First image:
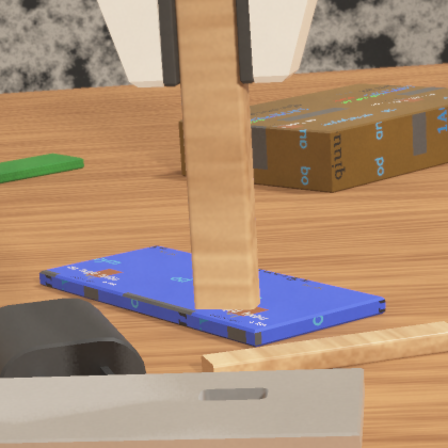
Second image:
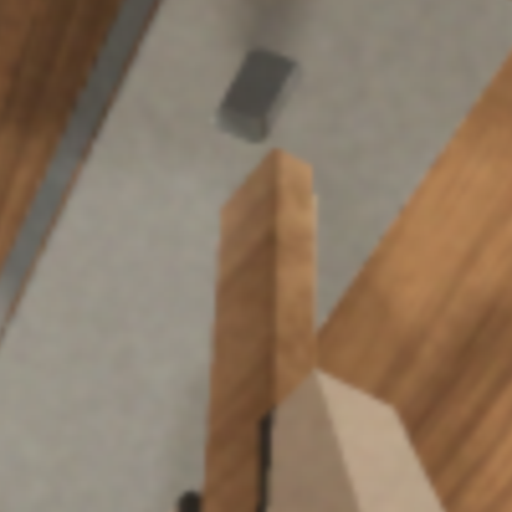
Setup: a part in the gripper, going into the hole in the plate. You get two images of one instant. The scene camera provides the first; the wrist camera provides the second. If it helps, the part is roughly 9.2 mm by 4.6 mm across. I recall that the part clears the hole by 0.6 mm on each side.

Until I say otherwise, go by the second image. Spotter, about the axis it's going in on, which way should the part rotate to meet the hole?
Counterclockwise
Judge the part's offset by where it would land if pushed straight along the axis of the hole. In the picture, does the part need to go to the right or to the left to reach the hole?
It needs to go to the left.
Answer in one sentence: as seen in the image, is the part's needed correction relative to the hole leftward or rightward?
Its needed correction is leftward.
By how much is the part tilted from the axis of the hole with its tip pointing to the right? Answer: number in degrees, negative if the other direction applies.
0
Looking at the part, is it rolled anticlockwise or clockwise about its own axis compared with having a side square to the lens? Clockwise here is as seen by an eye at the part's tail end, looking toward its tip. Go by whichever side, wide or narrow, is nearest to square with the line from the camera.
Clockwise
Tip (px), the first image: [227, 305]
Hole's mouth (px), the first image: [233, 394]
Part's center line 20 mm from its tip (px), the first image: [219, 172]
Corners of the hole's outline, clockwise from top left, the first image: [201, 389], [269, 387], [266, 399], [196, 401]
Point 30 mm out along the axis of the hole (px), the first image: [221, 199]
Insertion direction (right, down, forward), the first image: [0.08, 0.95, 0.29]
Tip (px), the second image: [266, 191]
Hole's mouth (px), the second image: [257, 96]
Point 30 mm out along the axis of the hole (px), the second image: [249, 306]
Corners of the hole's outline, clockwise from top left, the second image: [252, 43], [308, 66], [261, 146], [208, 126]
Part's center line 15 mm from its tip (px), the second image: [263, 303]
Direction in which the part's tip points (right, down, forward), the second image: [0.06, -0.70, 0.71]
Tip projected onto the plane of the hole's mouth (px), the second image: [268, 100]
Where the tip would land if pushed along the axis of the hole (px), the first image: [232, 396]
